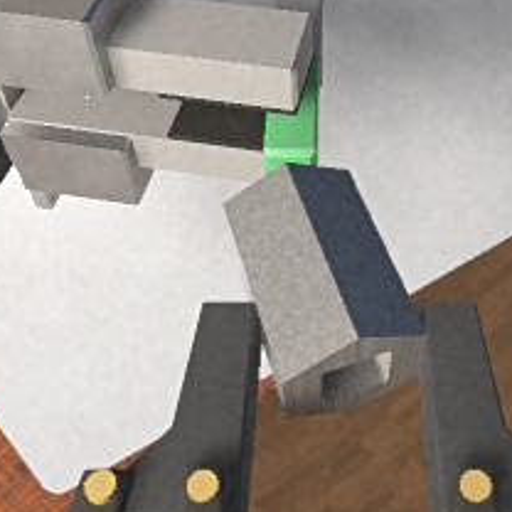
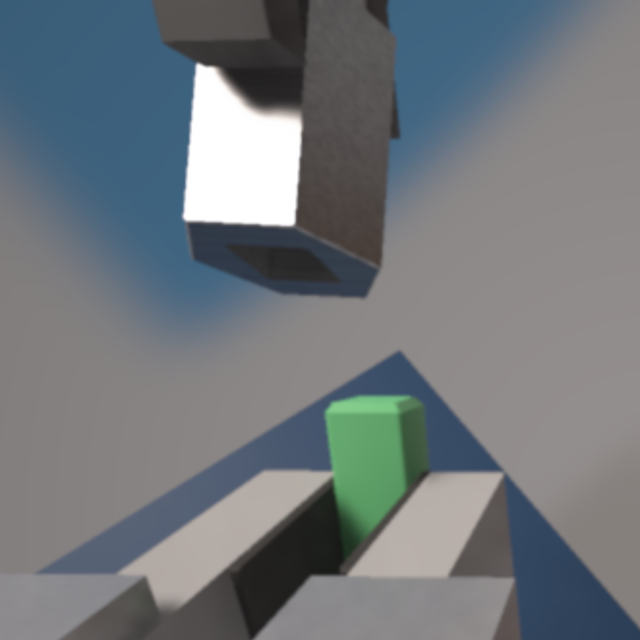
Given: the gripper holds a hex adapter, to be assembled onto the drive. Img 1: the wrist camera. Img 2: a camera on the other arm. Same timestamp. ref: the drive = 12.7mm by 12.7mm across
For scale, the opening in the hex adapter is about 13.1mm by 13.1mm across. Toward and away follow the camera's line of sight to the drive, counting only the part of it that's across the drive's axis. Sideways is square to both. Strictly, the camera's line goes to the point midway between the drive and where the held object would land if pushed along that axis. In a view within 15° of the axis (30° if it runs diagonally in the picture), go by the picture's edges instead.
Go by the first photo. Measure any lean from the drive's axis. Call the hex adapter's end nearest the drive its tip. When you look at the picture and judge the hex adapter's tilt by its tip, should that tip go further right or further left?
The tip should go further right.
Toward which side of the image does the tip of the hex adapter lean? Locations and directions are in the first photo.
Left
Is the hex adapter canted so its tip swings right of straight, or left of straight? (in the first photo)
Left
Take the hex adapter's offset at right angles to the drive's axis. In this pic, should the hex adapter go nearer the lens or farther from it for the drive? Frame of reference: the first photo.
Farther
